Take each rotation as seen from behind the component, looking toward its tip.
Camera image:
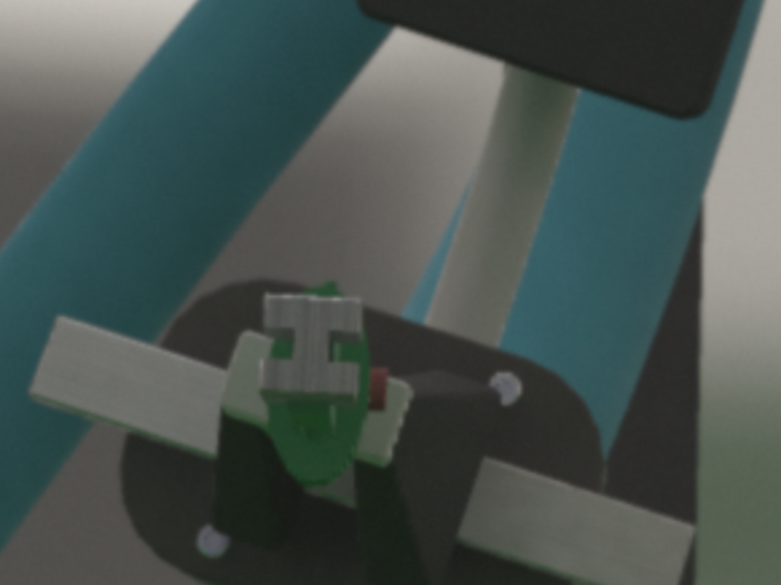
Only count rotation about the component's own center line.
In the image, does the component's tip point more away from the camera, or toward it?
toward
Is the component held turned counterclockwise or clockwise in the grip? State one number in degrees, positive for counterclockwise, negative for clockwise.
-15.6
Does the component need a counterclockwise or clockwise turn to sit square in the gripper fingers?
counterclockwise
